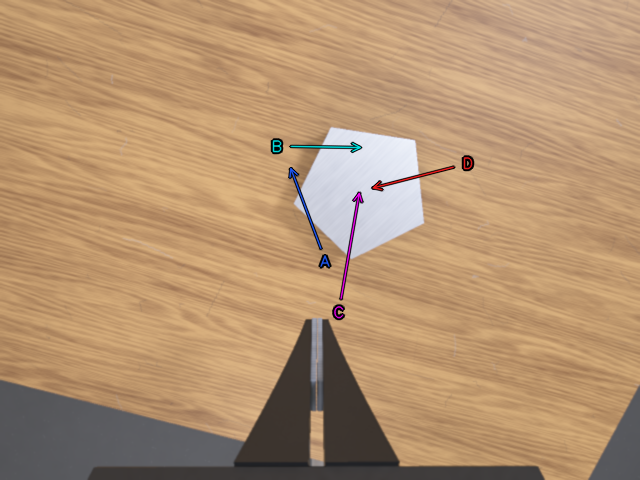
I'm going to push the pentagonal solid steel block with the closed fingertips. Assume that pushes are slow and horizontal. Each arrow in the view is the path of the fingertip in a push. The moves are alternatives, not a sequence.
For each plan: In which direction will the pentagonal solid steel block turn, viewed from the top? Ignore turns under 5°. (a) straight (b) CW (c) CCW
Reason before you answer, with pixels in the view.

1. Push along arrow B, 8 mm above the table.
Center of mass: [361, 190]
Path: [290, 146] to [360, 147]
Looking along the push, its line passes 27 mm left of the center of mass.
Pushing on the left turns it clockwise.
Answer: b

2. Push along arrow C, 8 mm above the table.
Center of mass: [361, 190]
Path: [341, 298] to [359, 193]
The line of the push goes through the center of mass.
That leaves almost no lever to turn it.
Answer: a
